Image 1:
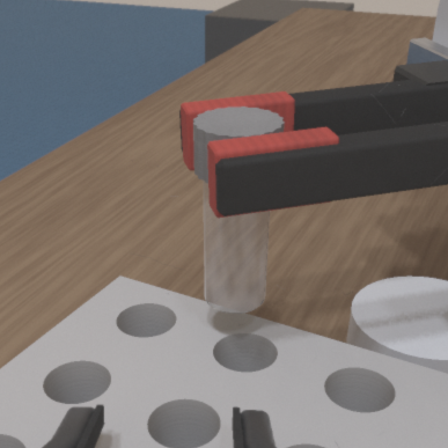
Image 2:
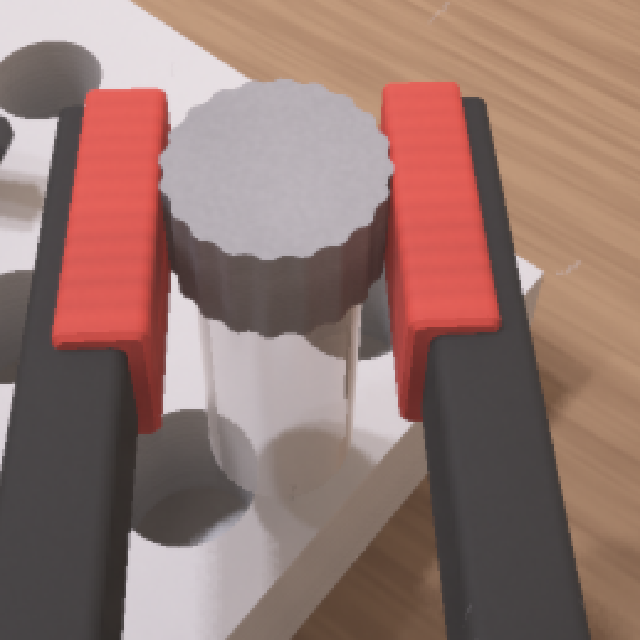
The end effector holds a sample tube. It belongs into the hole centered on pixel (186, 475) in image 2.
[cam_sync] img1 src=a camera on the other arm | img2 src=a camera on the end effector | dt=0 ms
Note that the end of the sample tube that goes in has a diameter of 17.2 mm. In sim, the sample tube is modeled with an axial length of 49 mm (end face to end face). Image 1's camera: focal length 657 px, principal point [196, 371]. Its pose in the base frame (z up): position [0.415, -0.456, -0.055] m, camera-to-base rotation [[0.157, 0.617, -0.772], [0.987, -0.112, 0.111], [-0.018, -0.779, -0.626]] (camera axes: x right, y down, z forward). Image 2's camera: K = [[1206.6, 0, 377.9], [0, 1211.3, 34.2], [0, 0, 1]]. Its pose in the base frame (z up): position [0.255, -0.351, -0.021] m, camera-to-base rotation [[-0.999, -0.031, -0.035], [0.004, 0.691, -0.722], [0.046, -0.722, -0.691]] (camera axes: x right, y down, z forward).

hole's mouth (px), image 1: [245, 351]
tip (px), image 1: [234, 298]
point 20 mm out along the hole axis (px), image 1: [247, 290]
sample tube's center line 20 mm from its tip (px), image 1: [236, 234]
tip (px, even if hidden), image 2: [281, 431]
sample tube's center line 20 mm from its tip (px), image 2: [280, 340]
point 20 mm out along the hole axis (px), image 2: [174, 392]
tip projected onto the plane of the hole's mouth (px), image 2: [282, 471]
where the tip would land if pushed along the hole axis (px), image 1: [234, 327]
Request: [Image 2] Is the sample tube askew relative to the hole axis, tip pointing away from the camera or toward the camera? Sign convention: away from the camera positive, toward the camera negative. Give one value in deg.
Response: 0
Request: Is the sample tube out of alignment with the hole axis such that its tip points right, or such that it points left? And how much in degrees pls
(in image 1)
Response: 0°
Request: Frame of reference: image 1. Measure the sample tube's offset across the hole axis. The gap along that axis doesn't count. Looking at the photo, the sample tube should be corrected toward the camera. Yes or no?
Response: Yes
